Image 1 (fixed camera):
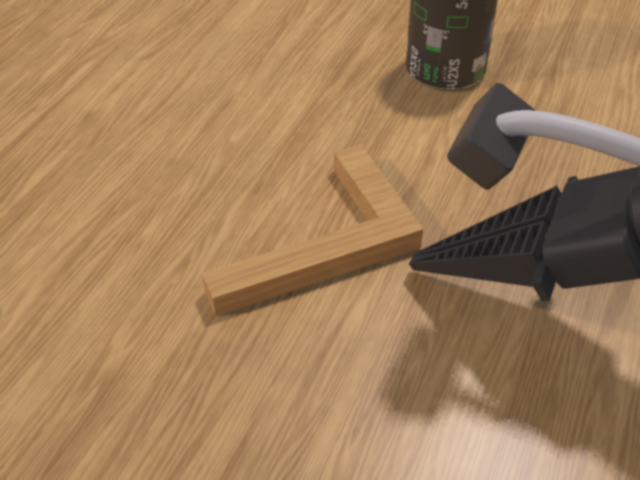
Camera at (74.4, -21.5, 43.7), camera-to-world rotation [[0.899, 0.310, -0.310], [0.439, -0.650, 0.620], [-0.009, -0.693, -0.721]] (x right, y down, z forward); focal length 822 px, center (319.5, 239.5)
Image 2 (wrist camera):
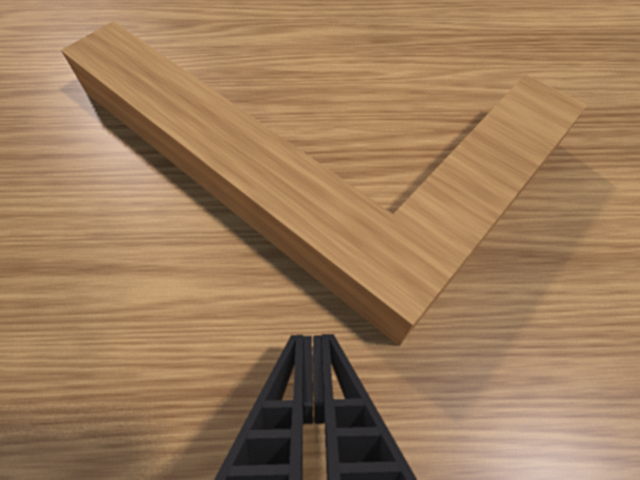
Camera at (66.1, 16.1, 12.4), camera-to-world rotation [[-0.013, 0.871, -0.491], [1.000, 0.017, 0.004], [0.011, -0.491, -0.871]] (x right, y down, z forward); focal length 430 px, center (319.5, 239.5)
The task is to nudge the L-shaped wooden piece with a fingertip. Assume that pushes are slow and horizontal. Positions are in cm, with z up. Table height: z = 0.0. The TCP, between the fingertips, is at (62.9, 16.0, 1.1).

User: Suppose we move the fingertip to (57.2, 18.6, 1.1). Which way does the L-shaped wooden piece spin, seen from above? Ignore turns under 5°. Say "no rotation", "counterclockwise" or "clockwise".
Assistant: counterclockwise

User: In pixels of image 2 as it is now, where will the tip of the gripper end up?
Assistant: (394, 173)

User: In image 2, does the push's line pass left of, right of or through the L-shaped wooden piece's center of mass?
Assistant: Right of it
